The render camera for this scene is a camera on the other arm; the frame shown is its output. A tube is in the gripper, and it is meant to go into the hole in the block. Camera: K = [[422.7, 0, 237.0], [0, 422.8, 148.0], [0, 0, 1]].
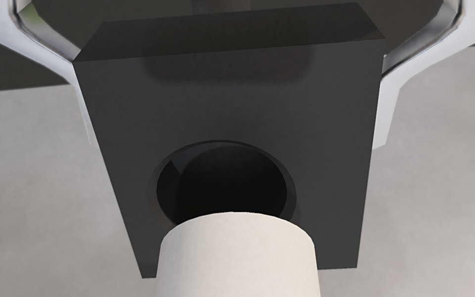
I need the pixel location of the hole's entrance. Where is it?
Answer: x=221, y=201

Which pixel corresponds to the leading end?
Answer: x=237, y=254

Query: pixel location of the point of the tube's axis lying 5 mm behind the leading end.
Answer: x=237, y=278

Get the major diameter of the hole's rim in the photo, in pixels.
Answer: 132 px

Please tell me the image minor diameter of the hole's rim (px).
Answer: 99 px

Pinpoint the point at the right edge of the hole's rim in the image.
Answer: x=287, y=203

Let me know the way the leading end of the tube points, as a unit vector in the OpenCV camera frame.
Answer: [0.01, -0.75, 0.67]

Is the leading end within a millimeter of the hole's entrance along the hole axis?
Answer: No

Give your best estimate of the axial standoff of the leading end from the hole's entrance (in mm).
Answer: 15.9 mm

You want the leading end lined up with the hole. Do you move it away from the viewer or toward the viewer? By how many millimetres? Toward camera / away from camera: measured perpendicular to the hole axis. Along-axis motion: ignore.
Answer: Away, 0.7 mm

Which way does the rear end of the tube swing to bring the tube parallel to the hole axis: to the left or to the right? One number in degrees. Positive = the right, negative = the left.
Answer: 0

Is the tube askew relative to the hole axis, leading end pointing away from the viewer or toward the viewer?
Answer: Toward

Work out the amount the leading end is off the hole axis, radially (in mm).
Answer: 3.7 mm
